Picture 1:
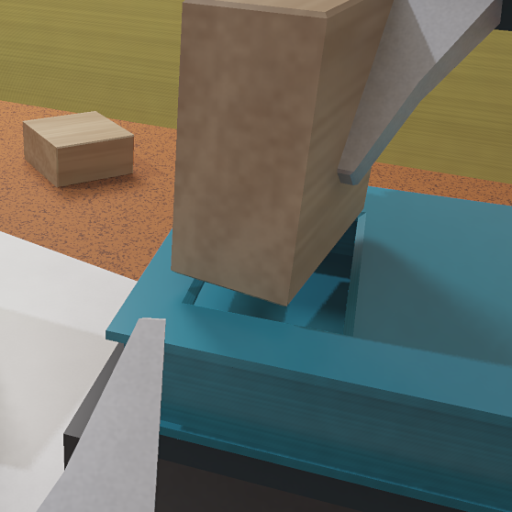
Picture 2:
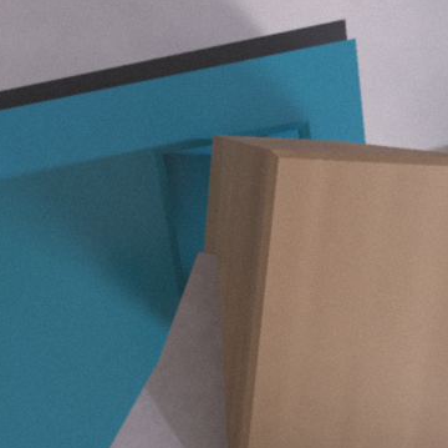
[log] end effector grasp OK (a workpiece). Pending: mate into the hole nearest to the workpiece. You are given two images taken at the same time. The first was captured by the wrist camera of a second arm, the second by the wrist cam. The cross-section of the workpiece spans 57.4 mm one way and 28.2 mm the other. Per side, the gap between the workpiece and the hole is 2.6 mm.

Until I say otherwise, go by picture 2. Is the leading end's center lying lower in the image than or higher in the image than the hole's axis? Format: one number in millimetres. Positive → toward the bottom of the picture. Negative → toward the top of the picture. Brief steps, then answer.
Leading end at (261, 256), hole at (248, 263)
Gap along the axis ≈ 4.4 mm
Pushed straight in, it lands at (258, 251)
Its miss has a component of 12.9 px toward the top of the picture
Scale that way ≈ 3.79 px/mm
Offset = 12.9 / 3.79 = 3.4 mm
Final answer: -3.4

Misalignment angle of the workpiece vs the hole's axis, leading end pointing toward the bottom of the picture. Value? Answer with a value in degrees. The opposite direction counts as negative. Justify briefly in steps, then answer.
Leading end at (261, 256)
50 mm back along its center line: (334, 350)
If it were straight, that would be at (330, 355)
The difference has a component of 5.7 px toward the top of the picture
At about 6.41 px/mm, that's 5.7 / 6.41 = 0.9 mm
Its rear end leans asin(0.9 / 50) = 1° that way, so its leading end points toward the bottom of the picture
Final answer: 1

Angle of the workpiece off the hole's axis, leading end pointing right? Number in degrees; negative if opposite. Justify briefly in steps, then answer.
Leading end at (261, 256)
50 mm back along its center line: (334, 350)
If it were straight, that would be at (330, 355)
The difference has a component of 3.0 px right
At about 7.18 px/mm, that's 3.0 / 7.18 = 0.4 mm
Its rear end leans asin(0.4 / 50) = 0° that way
Final answer: 0

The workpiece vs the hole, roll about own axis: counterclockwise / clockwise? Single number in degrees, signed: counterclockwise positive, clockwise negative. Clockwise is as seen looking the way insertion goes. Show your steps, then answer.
Across its leading end, its midline runs from (206, 252) to (317, 259)
Matched to the hole, that would run from (207, 264) to (317, 247)
So it's rolled about 13° clockwise
Final answer: -13

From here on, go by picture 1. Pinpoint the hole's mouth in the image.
(285, 252)

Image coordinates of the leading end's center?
(274, 239)

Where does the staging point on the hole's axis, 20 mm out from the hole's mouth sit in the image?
(296, 179)

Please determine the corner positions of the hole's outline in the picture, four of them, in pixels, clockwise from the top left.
(243, 196), (358, 214), (343, 329), (192, 300)

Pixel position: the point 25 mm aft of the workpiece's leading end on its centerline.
(286, 145)

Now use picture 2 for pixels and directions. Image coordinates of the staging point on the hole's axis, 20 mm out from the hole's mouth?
(264, 292)

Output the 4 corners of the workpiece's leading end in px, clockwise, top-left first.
(216, 138), (331, 144), (303, 366), (198, 357)

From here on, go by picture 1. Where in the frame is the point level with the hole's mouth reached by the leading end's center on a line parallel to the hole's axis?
(272, 255)
